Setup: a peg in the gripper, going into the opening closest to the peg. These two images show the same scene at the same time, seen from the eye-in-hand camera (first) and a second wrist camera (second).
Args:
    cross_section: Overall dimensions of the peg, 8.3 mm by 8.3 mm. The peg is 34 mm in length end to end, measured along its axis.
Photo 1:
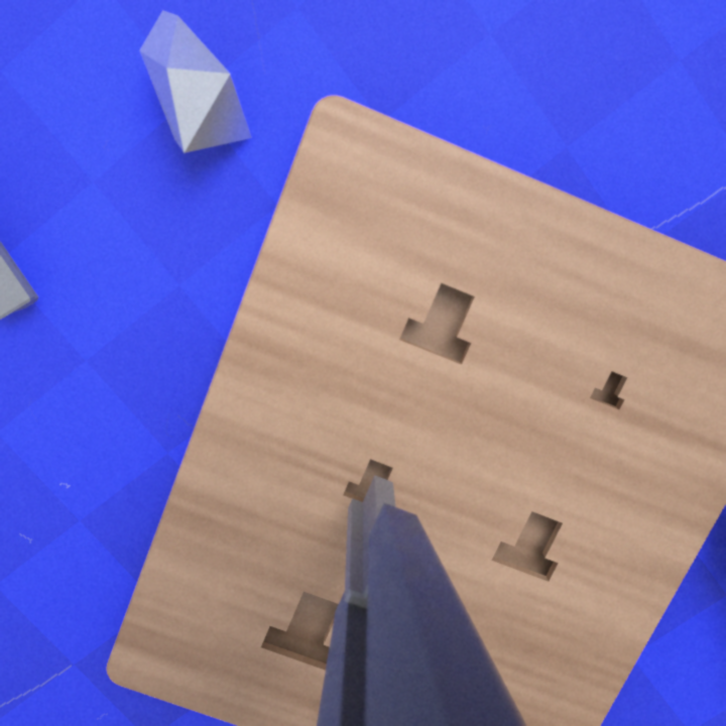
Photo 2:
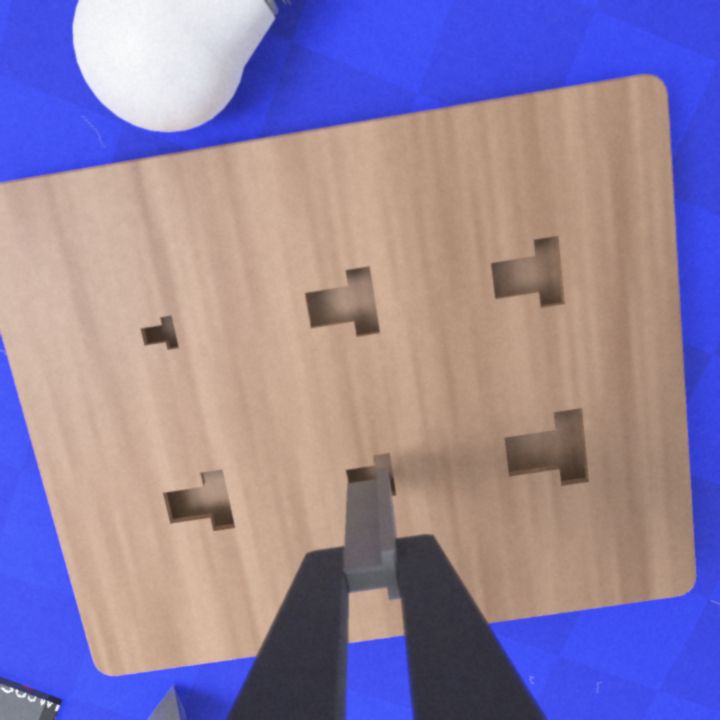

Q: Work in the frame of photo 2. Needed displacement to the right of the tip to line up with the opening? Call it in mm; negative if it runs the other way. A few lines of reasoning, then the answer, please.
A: Tip at (369, 488), opening at (370, 477)
Gap along the axis ≈ 6.3 mm
Pushed straight in, it lands at (369, 476)
Its miss has a component of 1.1 px to the left
Scale that way ≈ 4.89 px/mm
Offset = 1.1 / 4.89 = 0.2 mm
=> 0.2
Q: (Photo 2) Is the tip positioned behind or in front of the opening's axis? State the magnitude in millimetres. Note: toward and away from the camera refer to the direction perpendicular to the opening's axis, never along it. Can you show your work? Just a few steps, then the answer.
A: Photo 2: tip at (369, 488), opening at (370, 477)
Photo 1: tip at (375, 496), opening at (372, 483)
Let g be the gap along the axis, d the offset away from photo 2's camera, and s the offset to the right in photo 2
s ≈ -0.2 mm
In photo 2 it looks 2.1 mm out along the axis: 0.39 g + 0.92 d = 2.1
In photo 1 it looks 2.5 mm out along the axis: 0.39 g - 0.48 d + 0.78 s = 2.5
Solving: g = 6.3 mm, d = -0.4 mm
=> in front, 0.4 mm
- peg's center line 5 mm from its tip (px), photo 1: (376, 507)
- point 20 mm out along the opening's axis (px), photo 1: (374, 528)
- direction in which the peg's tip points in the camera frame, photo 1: [0.00, -0.24, 0.97]
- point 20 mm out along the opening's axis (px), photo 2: (371, 521)
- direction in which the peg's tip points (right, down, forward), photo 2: [0.00, -0.23, 0.97]
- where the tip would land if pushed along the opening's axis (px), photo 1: (375, 483)
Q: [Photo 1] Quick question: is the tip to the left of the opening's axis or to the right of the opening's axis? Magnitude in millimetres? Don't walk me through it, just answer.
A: right, 0.4 mm
